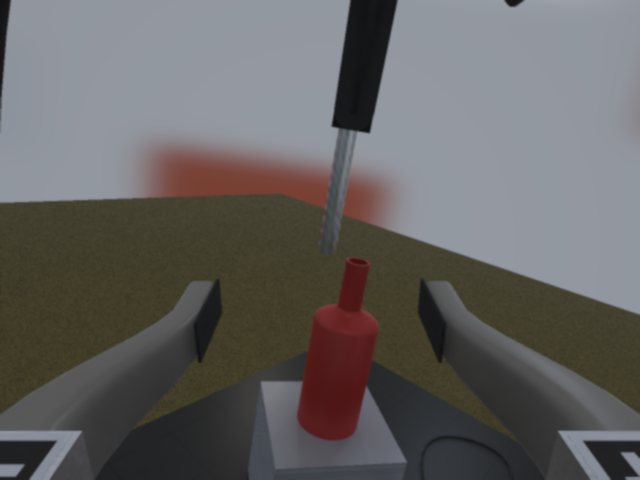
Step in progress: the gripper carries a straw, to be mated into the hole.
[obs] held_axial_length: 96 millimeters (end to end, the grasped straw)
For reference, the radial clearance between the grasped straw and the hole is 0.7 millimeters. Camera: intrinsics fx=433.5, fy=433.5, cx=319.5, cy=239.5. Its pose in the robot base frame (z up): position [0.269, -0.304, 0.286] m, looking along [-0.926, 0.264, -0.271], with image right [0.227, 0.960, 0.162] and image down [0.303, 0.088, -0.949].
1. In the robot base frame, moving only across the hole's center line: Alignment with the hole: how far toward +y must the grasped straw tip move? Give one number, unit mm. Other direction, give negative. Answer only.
22.2

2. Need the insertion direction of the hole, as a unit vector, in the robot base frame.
[0.00, 0.00, -1.00]

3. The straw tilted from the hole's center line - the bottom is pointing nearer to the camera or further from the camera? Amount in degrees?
1 degree further

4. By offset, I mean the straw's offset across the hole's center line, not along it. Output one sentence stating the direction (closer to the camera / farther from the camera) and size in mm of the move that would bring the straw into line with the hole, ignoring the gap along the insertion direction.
Move it 9.6 mm farther from the camera.

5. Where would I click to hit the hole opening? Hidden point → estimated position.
[358, 261]

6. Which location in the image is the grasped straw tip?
[326, 251]

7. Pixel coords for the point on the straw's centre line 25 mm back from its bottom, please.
[333, 211]

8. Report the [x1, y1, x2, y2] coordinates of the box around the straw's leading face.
[317, 248, 335, 254]

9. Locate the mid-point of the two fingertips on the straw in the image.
[350, 129]

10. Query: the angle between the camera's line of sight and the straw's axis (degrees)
72

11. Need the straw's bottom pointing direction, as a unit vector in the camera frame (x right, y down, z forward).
[-0.16, 0.95, 0.28]

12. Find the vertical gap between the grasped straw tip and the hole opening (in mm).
5.7

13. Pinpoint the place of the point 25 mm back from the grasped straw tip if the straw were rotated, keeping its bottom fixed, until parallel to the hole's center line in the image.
[333, 210]
